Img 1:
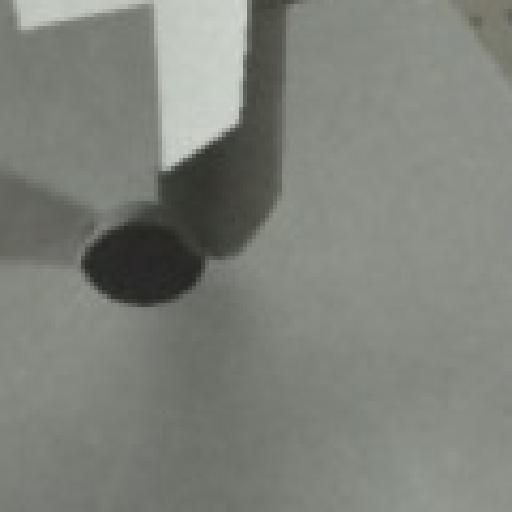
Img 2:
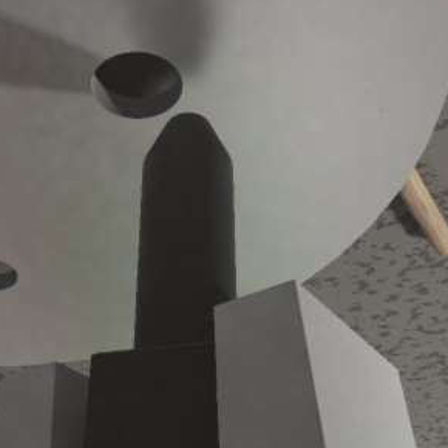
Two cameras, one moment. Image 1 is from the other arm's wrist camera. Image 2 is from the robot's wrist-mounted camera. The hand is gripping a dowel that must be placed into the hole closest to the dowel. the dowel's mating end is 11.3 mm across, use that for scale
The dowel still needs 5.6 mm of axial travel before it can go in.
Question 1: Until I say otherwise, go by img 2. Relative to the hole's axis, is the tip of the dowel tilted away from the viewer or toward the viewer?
Away
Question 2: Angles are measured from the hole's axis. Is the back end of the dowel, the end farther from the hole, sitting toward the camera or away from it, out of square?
Toward the camera
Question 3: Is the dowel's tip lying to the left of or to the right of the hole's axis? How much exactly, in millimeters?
6.6 mm right
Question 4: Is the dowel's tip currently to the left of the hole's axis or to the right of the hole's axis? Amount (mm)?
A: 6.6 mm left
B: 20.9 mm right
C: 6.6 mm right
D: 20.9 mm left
C
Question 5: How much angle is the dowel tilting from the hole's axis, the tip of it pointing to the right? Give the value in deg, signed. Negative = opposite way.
+2
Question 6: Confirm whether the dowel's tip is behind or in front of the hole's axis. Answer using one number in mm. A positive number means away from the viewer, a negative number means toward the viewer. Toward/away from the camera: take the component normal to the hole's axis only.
+2.0
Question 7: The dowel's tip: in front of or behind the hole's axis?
Behind
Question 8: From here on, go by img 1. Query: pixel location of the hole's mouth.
[142, 253]
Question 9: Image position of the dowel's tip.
[217, 233]
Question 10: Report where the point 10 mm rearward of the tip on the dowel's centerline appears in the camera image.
[218, 162]
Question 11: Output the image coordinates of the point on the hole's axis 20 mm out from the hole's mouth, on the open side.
[148, 127]
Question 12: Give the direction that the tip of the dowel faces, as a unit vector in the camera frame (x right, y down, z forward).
[0.05, 0.61, 0.79]
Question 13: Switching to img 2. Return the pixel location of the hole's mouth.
[136, 86]
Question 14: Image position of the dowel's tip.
[188, 130]
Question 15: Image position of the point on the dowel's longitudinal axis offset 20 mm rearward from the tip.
[186, 253]
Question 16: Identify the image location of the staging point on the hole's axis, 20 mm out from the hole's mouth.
[135, 214]
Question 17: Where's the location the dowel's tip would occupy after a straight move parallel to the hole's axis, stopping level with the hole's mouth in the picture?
[187, 97]
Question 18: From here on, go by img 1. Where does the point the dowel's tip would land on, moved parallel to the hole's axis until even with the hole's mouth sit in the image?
[215, 267]
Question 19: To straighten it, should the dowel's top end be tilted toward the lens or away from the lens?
Toward the lens, 5 degrees.
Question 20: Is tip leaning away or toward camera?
toward
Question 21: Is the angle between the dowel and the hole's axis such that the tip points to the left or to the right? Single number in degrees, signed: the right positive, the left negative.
+2
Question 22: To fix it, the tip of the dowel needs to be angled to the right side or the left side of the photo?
It needs to be angled to the left side.
